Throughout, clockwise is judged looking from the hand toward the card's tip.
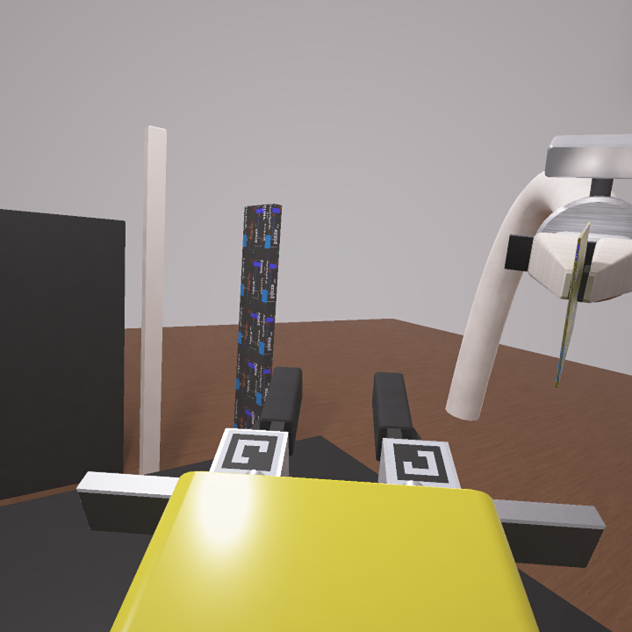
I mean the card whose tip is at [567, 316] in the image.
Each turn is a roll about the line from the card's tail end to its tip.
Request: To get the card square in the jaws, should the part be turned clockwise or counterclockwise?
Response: counterclockwise

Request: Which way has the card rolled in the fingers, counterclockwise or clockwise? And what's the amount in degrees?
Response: clockwise, 3°
